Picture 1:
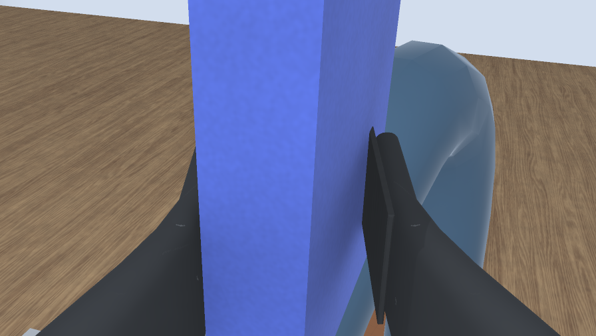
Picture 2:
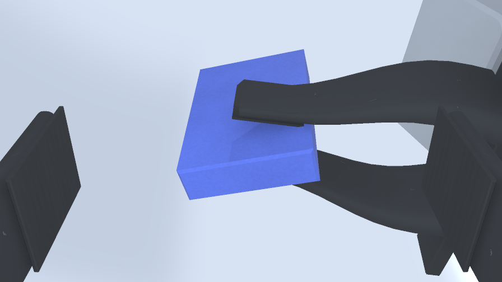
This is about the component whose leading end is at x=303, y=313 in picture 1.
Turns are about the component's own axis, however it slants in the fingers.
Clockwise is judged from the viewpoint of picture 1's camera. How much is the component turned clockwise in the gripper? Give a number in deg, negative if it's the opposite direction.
19
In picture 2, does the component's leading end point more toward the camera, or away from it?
Toward
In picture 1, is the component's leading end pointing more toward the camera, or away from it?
Away
